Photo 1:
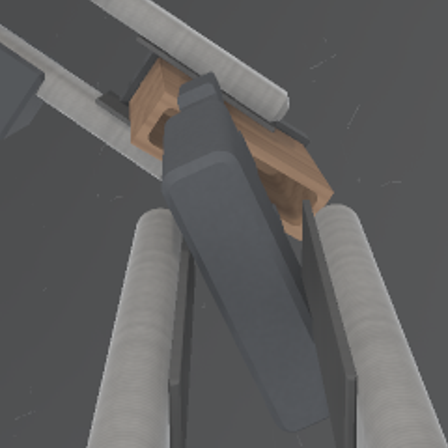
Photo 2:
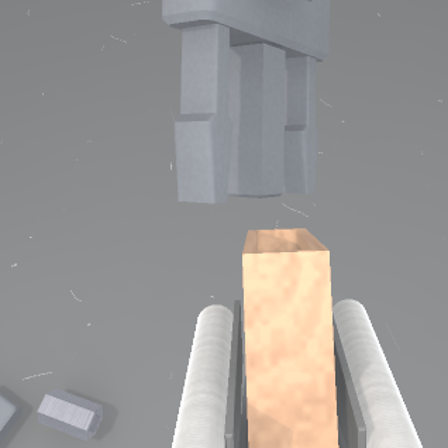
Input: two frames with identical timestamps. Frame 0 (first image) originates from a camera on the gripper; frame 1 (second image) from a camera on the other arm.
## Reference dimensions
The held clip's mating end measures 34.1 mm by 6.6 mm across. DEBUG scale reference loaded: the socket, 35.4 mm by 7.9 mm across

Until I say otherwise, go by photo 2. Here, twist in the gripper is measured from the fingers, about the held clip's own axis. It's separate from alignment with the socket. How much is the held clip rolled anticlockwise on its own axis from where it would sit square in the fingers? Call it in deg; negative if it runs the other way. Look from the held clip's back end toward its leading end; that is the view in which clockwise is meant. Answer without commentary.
23
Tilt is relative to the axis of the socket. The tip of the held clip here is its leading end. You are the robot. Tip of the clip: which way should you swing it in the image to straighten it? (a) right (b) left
a
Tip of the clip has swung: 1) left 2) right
1
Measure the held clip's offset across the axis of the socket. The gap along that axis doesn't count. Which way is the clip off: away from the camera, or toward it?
toward
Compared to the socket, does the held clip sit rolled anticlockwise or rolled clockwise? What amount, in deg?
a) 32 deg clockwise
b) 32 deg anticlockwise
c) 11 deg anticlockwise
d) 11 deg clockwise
a
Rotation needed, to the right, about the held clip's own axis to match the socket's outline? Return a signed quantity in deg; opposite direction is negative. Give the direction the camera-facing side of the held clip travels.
32
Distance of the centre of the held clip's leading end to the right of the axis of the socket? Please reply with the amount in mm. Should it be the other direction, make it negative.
-3.9
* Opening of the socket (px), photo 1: (235, 168)
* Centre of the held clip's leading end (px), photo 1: (230, 153)
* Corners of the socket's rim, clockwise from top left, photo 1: (168, 105), (320, 195), (298, 228), (144, 140)
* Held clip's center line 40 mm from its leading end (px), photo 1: (254, 279)
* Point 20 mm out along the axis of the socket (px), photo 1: (253, 217)
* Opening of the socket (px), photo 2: (280, 238)
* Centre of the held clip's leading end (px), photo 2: (255, 196)
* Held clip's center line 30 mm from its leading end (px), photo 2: (257, 12)
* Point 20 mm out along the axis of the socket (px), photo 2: (275, 120)
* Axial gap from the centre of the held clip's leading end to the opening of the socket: 7.3 mm
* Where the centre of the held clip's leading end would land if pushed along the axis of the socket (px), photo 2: (256, 242)
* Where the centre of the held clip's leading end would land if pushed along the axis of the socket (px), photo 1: (225, 138)
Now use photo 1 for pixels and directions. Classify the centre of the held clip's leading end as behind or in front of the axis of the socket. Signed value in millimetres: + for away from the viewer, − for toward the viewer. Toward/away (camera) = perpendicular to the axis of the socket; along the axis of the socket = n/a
-6.3
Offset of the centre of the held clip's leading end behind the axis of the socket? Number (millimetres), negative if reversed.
-6.3
